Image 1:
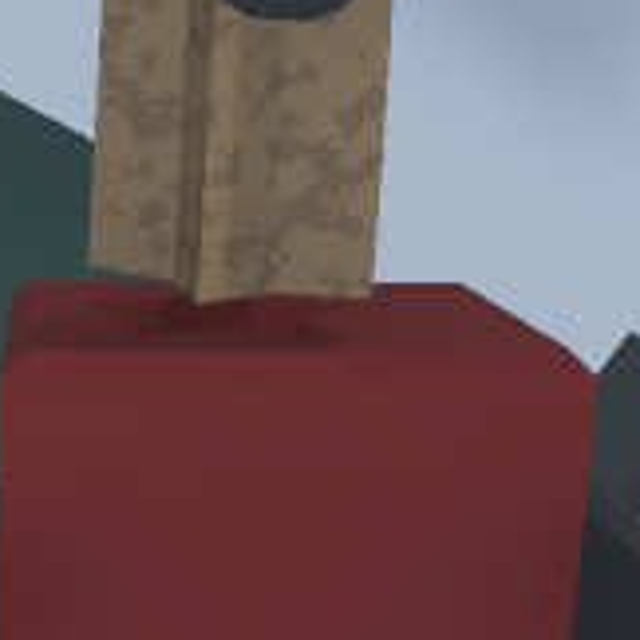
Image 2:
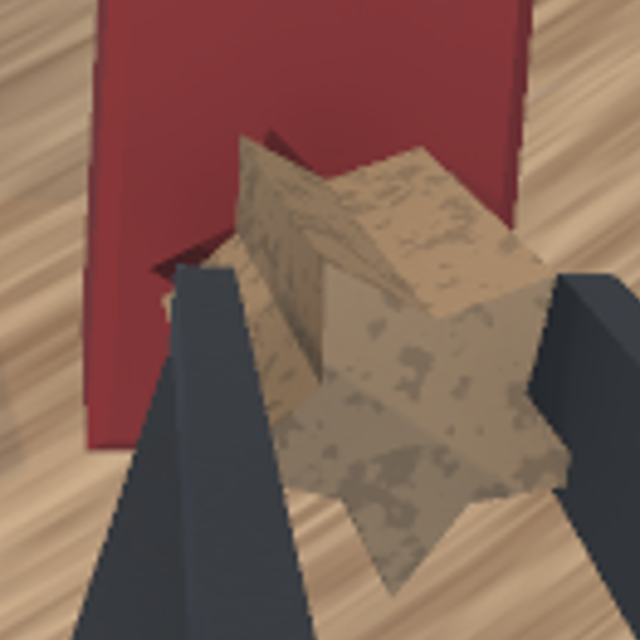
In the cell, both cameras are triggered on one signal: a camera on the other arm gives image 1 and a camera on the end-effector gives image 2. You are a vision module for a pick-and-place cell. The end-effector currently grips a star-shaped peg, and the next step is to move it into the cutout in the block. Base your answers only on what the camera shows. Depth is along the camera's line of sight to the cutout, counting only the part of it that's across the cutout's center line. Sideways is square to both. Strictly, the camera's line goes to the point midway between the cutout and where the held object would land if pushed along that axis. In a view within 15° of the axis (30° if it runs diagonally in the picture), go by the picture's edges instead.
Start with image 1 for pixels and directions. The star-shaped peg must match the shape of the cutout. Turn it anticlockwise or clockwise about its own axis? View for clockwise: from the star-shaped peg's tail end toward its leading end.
clockwise
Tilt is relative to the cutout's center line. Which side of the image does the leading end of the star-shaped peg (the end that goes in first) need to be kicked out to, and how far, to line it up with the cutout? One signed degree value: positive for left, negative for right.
-2°
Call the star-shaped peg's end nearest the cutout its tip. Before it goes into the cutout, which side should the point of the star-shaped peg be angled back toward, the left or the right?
It should be angled back toward the right.
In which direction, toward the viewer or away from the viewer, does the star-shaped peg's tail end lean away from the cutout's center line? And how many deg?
toward, 3°
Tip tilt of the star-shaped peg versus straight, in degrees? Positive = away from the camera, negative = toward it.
+3°
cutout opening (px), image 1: [213, 312]
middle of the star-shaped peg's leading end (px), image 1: [238, 274]
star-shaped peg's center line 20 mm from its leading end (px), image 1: [253, 37]
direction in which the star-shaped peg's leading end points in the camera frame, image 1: [-0.05, 1.00, 0.09]
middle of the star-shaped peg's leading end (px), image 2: [315, 263]
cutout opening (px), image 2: [307, 273]
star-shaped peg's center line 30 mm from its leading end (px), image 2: [401, 395]
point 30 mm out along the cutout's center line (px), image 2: [365, 415]
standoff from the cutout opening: 3.4 mm
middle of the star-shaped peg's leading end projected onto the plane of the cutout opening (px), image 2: [309, 250]
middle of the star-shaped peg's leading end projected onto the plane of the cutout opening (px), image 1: [237, 313]
